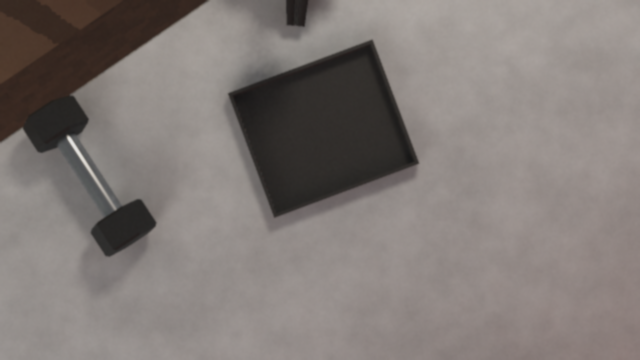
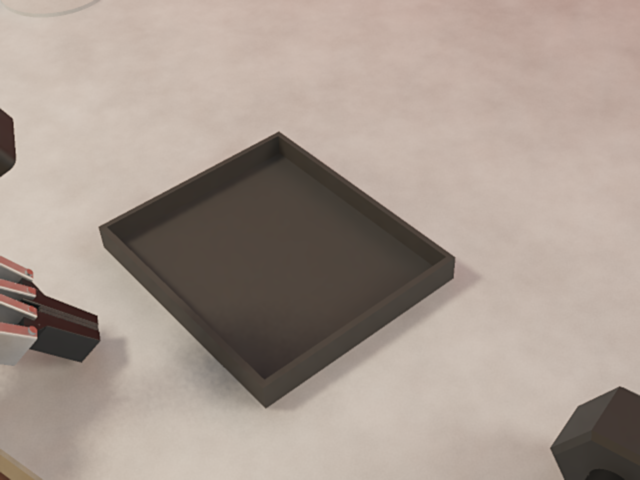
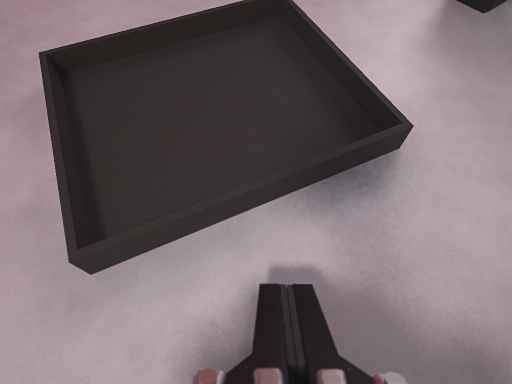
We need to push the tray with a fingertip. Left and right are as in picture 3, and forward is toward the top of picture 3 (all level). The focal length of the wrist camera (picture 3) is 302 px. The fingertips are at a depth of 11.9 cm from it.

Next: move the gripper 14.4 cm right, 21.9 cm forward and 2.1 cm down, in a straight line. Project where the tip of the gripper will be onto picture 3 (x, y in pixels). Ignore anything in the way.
[446, 28]

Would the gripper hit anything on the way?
Yes.

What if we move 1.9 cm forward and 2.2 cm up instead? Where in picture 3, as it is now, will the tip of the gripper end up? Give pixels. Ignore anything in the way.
[286, 241]
